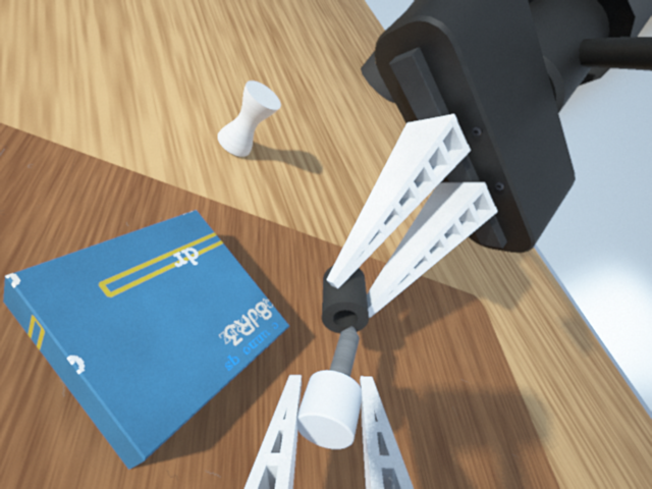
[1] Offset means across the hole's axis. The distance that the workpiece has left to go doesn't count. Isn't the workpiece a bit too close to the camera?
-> No

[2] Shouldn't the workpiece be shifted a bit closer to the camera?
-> Yes

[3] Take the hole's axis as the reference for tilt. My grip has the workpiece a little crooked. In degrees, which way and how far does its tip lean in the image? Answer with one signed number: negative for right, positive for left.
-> -14°

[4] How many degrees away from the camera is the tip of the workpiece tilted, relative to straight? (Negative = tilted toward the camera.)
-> 3°

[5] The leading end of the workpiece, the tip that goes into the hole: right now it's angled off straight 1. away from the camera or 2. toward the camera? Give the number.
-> 1

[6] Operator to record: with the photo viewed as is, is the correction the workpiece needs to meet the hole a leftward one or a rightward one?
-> Leftward

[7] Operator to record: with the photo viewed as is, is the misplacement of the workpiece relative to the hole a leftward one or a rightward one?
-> Rightward

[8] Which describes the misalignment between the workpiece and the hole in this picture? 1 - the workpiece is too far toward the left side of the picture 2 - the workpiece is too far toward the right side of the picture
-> 2
